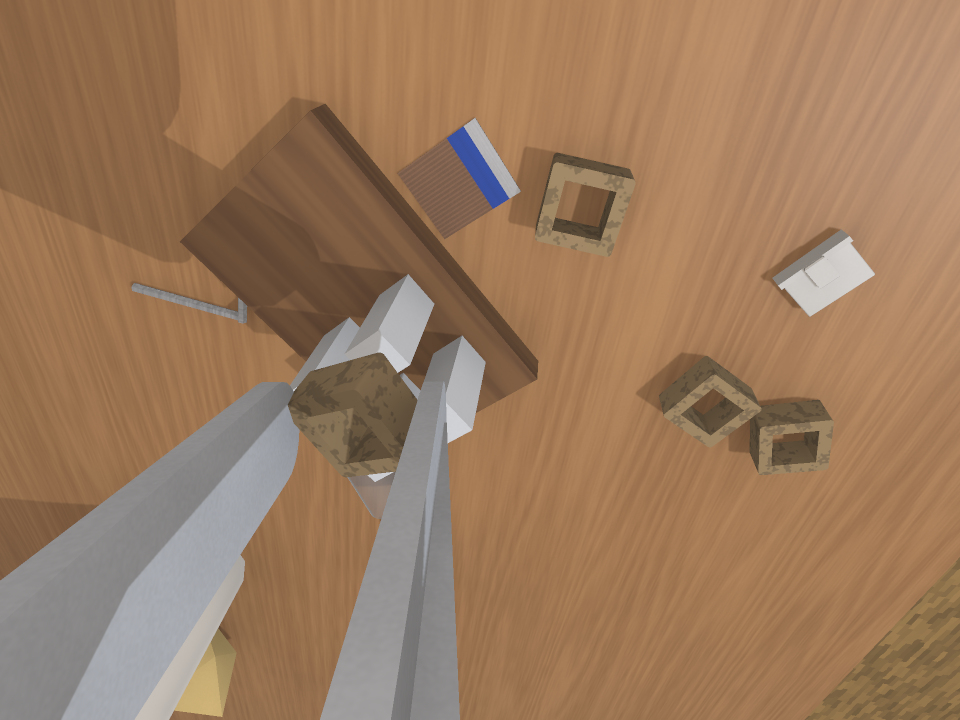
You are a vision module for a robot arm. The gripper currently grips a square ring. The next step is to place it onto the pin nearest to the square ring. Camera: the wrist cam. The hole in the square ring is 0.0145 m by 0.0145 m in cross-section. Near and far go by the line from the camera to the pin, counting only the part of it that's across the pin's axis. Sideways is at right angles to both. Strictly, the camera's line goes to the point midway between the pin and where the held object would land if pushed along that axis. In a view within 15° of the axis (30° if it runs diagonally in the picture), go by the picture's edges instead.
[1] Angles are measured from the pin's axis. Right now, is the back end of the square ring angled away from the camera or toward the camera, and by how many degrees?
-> Away from the camera, 12.3 degrees
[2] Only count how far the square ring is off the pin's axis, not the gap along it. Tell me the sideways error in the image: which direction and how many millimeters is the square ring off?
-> Right, 3.4 mm
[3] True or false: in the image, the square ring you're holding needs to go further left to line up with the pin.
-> True
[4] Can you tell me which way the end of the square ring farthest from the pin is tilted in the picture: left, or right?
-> Left
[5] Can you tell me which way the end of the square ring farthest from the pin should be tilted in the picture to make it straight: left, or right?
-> Right
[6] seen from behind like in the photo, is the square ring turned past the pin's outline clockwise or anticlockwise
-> clockwise
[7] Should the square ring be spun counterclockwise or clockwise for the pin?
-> Counterclockwise
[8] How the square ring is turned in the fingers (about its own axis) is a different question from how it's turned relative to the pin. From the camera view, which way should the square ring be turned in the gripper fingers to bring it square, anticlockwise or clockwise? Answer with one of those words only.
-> clockwise
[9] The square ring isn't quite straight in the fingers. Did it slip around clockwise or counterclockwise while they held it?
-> It slipped around counterclockwise, 30.2 degrees.
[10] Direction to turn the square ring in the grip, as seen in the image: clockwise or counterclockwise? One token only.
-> clockwise
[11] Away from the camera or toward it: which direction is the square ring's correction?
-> Away from the camera.
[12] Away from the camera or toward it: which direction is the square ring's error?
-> Toward the camera.
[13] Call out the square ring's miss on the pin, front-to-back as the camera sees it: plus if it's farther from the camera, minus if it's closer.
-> -8.3 mm
